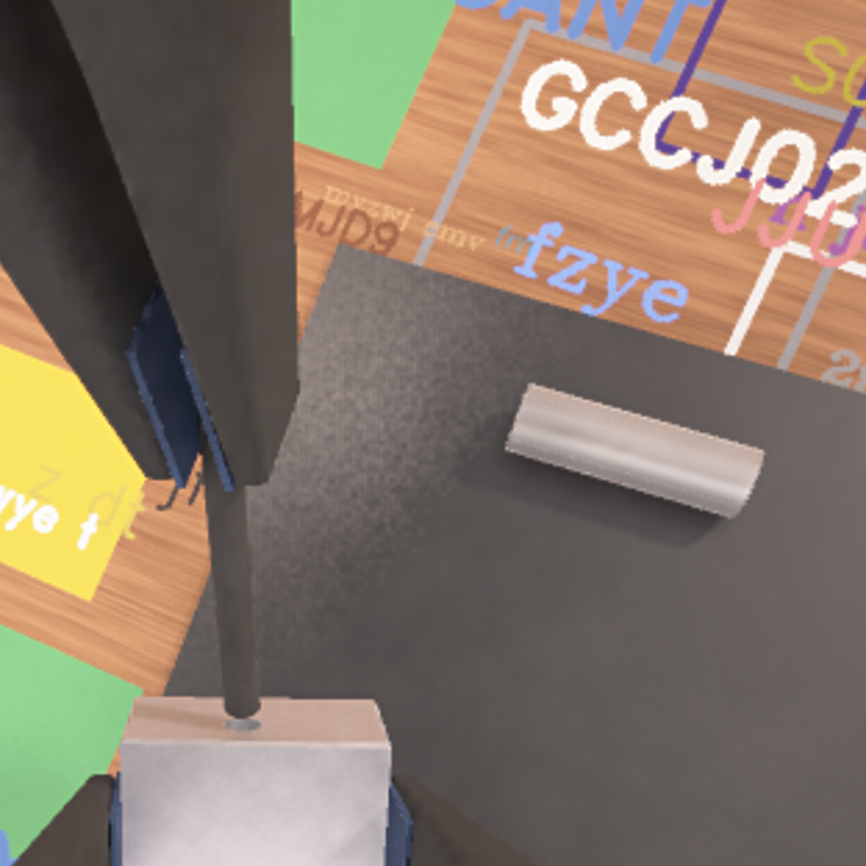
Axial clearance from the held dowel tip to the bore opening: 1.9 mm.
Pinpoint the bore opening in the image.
(242, 724)
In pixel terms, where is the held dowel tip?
(242, 712)
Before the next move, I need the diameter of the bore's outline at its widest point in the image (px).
39 px
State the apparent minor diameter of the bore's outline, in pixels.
12 px
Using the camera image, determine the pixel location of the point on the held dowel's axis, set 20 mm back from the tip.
(229, 546)
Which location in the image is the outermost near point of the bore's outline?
(242, 731)
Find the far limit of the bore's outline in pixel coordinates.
(243, 718)
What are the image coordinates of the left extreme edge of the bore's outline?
(223, 724)
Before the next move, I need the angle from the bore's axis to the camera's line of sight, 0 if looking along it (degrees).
71°
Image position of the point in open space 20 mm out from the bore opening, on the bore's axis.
(246, 547)
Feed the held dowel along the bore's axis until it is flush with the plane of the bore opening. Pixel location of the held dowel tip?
(242, 729)
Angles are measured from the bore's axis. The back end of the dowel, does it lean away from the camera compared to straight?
No
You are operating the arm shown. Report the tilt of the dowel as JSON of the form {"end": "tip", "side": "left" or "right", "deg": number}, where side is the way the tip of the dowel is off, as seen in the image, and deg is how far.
{"end": "tip", "side": "right", "deg": 5}
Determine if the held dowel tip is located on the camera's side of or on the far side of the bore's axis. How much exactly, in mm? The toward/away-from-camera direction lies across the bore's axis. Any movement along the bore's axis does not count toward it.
Camera's side, 1.6 mm
